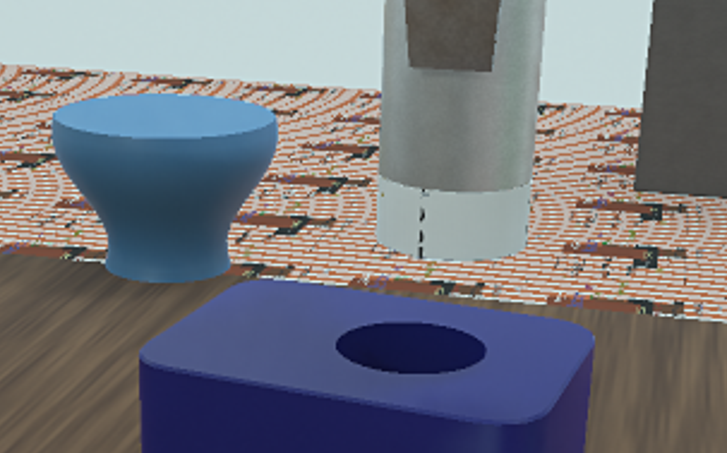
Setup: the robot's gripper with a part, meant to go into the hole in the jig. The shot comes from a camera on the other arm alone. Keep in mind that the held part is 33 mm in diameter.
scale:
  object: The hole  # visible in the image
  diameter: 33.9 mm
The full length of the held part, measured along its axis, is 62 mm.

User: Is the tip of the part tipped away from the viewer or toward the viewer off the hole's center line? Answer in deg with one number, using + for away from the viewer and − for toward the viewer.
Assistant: 0

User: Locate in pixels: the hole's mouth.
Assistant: (411, 346)

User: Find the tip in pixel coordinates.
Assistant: (451, 240)

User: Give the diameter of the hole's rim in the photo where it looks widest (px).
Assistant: 150

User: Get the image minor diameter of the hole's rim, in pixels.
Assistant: 52

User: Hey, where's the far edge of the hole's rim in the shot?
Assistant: (413, 322)

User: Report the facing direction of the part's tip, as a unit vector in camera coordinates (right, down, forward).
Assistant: [-0.03, 0.92, 0.39]

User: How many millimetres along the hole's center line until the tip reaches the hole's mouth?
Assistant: 25 mm

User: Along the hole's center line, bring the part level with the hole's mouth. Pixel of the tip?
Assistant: (445, 347)

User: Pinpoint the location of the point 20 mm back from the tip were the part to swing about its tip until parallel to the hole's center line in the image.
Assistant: (456, 149)
